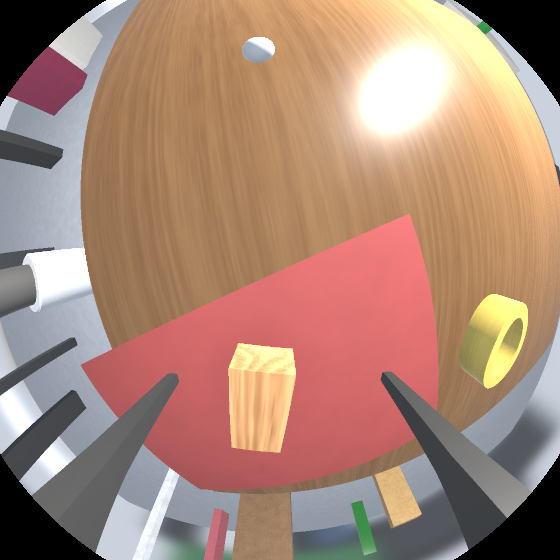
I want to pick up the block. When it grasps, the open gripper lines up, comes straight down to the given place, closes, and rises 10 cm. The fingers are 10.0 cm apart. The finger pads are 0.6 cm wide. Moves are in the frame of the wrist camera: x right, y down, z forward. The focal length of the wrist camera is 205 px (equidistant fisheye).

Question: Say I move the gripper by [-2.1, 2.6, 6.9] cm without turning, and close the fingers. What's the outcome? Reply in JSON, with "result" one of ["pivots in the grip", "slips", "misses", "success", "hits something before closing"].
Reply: {"result": "success"}

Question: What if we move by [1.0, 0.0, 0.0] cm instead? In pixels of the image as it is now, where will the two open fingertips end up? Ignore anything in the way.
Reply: [197, 380] and [398, 372]

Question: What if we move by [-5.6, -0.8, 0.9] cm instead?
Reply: [110, 343] and [266, 360]

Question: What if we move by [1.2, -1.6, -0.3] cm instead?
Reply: [192, 351] and [408, 344]

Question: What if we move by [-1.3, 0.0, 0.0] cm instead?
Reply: [157, 373] and [358, 379]
